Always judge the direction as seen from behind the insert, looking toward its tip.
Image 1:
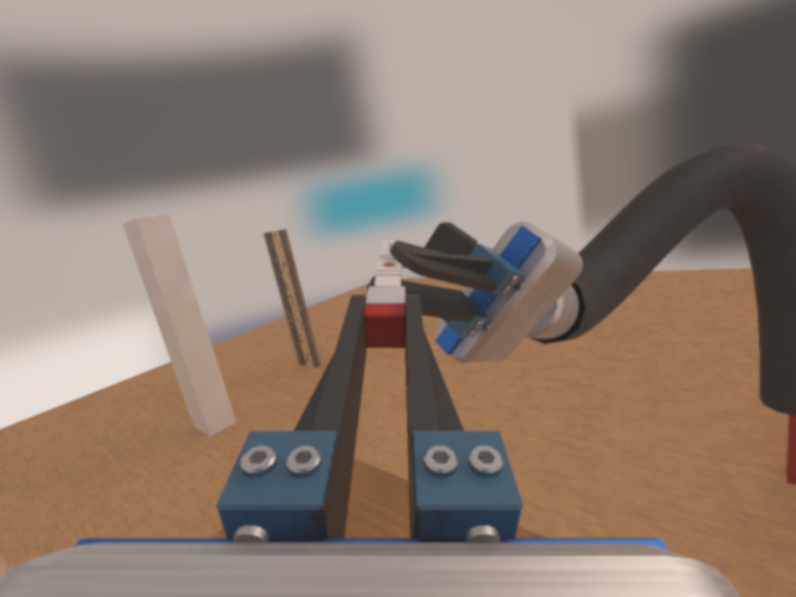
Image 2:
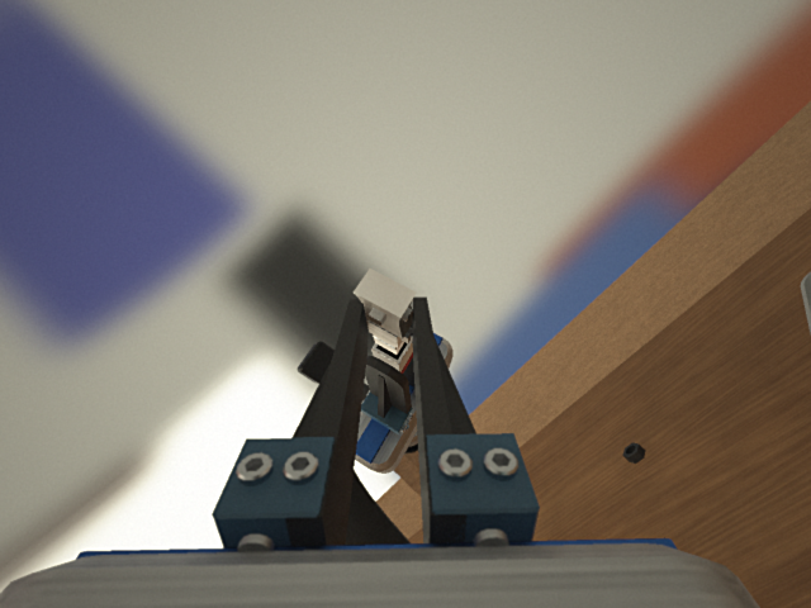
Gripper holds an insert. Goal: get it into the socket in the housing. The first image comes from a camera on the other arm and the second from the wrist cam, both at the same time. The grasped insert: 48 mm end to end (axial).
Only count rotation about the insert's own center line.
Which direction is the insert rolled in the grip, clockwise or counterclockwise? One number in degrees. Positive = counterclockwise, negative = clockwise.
-31
